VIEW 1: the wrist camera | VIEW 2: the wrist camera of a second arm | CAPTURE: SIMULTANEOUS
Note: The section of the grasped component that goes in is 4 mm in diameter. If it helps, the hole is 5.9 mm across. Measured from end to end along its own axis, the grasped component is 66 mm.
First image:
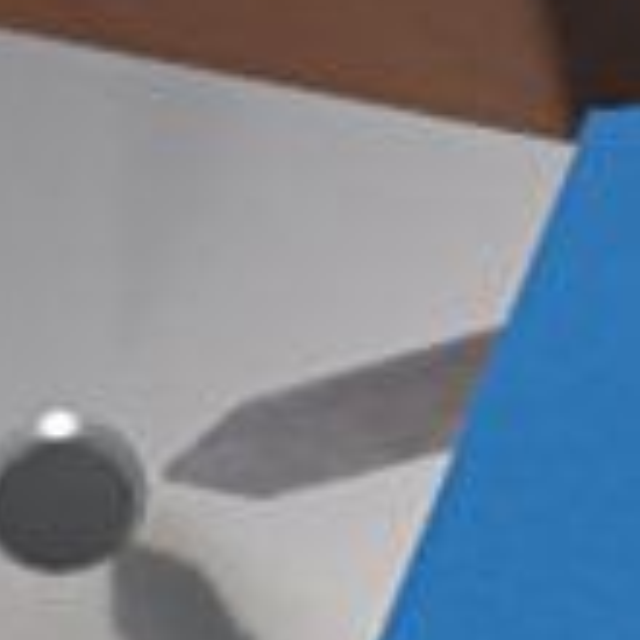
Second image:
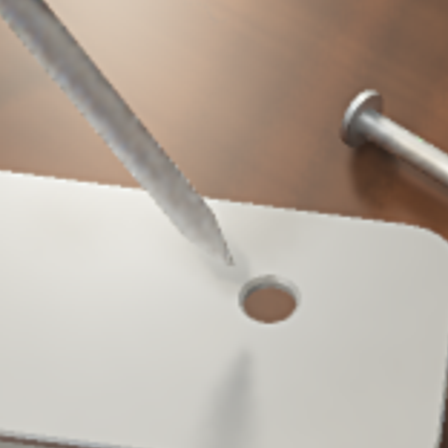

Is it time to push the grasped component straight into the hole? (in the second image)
Not yet. Tilt the grasped component's tail end 31° right and 17° to the near side, pivoting on its leading end. Move the grasped component 3.8 mm right and 1.4 mm to the near side. Then push it straight in.
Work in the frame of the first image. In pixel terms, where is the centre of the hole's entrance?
(61, 494)
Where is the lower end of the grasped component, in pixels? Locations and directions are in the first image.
(167, 474)
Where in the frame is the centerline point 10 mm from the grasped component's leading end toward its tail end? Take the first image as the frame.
(325, 430)
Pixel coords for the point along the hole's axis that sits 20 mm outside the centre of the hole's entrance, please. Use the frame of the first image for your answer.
(102, 249)
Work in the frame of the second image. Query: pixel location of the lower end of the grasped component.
(231, 265)
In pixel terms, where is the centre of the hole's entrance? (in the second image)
(269, 299)
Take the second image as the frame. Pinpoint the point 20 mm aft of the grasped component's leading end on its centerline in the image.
(113, 120)
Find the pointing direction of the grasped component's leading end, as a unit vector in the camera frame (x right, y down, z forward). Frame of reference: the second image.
[0.49, 0.65, 0.58]
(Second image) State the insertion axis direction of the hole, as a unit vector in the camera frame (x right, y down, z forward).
[-0.07, 0.59, 0.80]
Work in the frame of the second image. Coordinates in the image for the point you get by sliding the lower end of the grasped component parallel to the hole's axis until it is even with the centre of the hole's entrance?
(234, 291)
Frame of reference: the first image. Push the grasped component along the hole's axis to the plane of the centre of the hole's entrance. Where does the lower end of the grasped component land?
(157, 521)
